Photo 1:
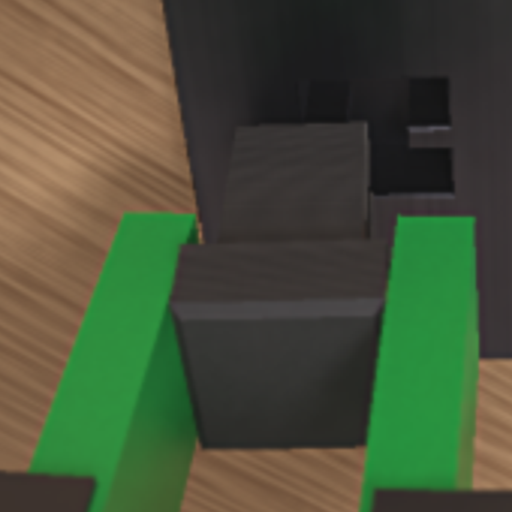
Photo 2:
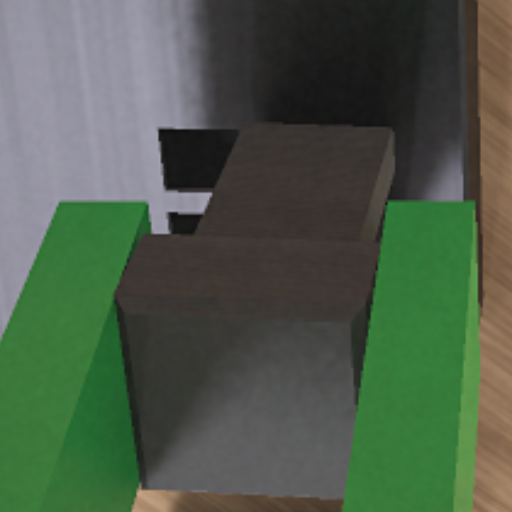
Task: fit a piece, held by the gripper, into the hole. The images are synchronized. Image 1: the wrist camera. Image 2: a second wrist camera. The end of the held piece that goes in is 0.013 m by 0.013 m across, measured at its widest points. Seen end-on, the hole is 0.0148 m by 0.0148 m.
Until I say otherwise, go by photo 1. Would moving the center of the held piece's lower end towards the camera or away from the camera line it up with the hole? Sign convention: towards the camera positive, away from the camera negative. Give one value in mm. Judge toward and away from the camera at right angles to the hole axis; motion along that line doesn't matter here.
+4
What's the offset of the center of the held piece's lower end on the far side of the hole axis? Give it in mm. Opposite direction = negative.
+4
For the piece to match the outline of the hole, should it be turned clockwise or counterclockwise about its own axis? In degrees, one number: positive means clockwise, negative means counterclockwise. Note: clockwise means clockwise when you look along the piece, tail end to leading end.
0
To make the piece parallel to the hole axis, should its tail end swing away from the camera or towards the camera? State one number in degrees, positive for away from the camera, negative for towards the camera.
+2
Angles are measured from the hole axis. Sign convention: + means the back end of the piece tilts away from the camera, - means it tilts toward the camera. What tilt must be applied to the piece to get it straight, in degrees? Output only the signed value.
+2
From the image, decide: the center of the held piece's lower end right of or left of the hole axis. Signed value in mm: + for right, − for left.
-7
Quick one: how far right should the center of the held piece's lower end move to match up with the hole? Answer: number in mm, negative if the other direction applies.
+7
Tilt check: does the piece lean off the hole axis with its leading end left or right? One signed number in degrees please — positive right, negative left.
-1
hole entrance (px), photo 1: [376, 139]
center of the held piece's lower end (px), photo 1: [307, 176]
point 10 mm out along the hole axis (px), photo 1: [370, 203]
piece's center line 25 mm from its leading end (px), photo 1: [291, 348]
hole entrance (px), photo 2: [249, 203]
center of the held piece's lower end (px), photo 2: [323, 188]
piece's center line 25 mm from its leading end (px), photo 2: [260, 367]
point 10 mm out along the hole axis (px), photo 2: [226, 266]
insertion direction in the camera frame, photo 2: [0.04, -0.42, 0.90]
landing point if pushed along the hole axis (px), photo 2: [326, 176]
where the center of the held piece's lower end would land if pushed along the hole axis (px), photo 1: [309, 164]
